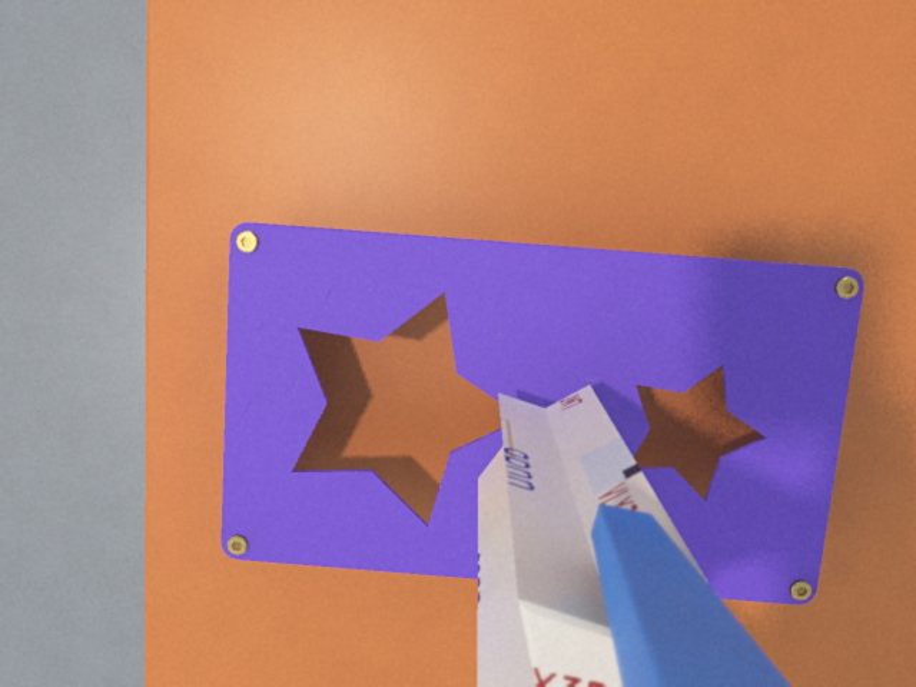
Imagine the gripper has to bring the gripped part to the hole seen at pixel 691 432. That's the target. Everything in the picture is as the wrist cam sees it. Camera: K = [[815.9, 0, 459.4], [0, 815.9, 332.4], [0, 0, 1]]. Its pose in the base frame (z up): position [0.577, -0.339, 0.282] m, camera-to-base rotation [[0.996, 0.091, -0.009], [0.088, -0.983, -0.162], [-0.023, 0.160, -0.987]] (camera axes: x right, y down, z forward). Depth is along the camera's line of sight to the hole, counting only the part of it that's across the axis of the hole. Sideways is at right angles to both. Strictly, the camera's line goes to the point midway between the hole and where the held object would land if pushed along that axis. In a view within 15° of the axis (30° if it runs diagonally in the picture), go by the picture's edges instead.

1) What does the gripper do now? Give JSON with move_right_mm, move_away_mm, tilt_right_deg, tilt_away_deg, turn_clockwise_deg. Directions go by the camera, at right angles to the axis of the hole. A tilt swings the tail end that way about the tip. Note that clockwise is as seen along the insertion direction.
{"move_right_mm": 36.8, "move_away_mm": 24.6, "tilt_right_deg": 0, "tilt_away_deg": 0, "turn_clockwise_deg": -8}
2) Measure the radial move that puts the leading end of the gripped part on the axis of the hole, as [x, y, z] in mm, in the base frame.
[44.2, 2.2, 0.0]
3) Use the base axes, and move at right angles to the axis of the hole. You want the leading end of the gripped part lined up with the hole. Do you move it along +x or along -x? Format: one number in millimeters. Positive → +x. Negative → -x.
+44.2
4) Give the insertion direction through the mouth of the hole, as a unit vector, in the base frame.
[0.00, 0.00, -1.00]
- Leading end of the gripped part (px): (548, 448)
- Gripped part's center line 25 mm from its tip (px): (557, 479)
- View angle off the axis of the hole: 21°
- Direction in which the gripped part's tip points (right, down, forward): [0.02, -0.16, 0.99]
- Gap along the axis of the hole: 22.6 mm
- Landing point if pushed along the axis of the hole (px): (542, 425)
